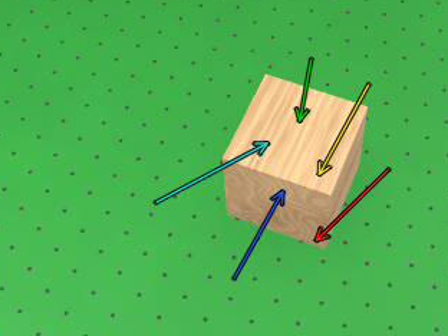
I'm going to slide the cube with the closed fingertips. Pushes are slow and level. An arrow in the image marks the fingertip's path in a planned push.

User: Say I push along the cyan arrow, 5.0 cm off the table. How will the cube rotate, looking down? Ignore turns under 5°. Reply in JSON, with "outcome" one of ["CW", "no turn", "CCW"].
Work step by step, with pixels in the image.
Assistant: The push goes from [155, 202] to [267, 143].
In the image, it goes mostly right.
The center of mass is at [295, 162]. Projected to the push's height, it's at [296, 142].
The push's line passes above the center of mass.
Pushing right, above the center of mass, turns it clockwise.
Answer: {"outcome": "CW"}
